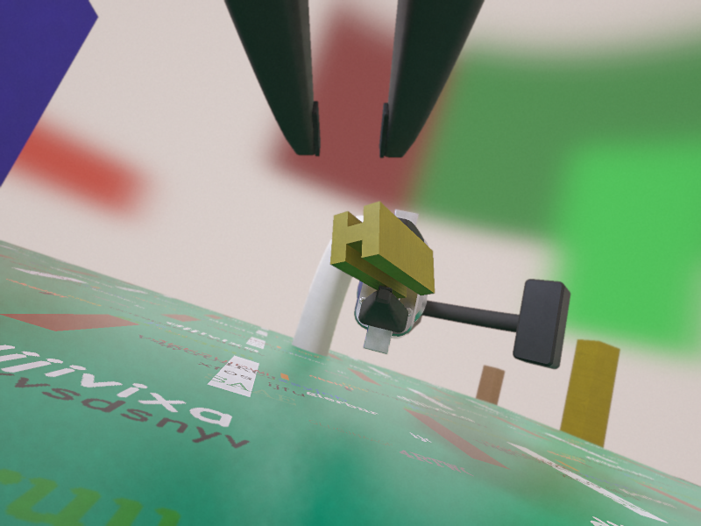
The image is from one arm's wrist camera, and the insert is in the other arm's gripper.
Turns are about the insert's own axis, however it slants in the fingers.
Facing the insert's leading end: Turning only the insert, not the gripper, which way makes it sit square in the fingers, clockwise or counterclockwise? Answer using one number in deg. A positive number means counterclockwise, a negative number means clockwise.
-15

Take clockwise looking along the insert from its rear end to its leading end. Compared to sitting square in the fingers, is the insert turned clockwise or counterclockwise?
clockwise

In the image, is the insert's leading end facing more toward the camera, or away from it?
toward

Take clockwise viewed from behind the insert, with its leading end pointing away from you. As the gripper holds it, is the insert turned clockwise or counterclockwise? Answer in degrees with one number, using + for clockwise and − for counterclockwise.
15
